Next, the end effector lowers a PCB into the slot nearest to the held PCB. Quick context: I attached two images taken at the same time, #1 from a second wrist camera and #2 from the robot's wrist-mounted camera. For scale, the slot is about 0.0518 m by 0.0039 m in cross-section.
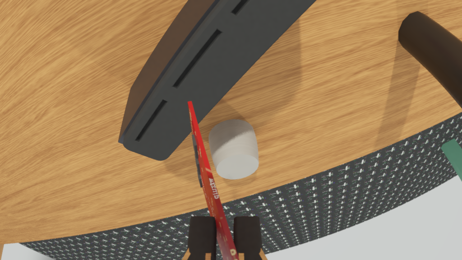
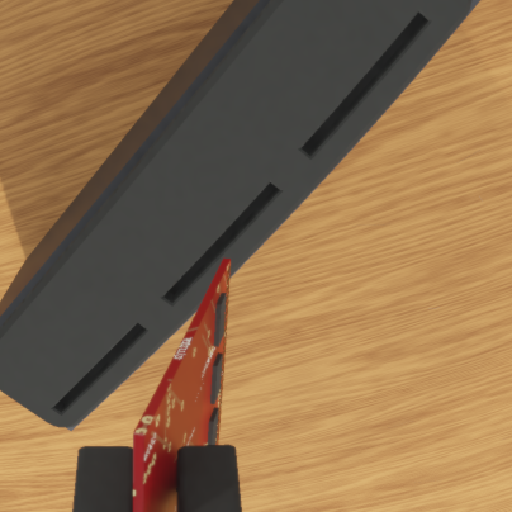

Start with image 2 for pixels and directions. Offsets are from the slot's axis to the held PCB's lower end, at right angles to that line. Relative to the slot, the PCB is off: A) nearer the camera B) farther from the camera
A
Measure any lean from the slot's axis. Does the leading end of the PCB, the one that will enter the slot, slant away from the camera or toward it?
away
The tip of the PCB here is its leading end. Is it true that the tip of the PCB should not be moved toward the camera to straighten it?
No
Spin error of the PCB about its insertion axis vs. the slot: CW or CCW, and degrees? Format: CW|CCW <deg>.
CCW 38
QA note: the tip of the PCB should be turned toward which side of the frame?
Left
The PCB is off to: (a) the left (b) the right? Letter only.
b
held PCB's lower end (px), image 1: [194, 138]
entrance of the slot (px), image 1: [195, 61]
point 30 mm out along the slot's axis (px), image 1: [197, 88]
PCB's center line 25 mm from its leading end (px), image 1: [206, 184]
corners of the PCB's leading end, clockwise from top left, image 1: [187, 102], [191, 101], [199, 164], [196, 164]
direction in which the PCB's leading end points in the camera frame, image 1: [-0.29, -0.76, 0.59]
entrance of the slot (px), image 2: [219, 246]
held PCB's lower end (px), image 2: [221, 358]
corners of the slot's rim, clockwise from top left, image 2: [270, 183], [280, 190], [172, 304], [162, 297]
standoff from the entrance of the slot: 63 mm
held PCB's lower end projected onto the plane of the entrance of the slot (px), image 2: [230, 235]
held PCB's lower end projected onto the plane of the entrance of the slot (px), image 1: [191, 66]
